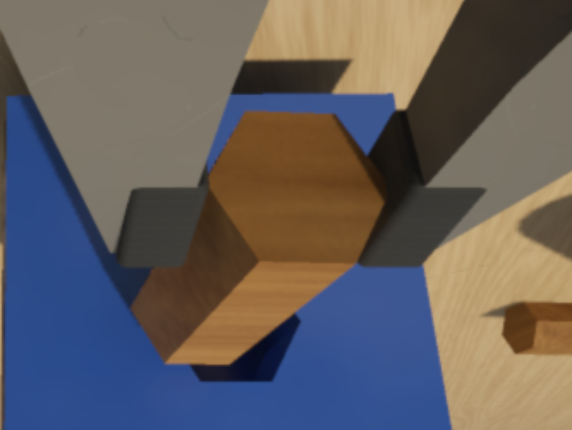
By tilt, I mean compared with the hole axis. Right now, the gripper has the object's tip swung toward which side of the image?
Left
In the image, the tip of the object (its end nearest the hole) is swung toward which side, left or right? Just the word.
left
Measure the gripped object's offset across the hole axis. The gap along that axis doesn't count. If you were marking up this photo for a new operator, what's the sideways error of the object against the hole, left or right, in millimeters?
Left, 5.6 mm
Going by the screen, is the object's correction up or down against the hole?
The correction is down on the screen.
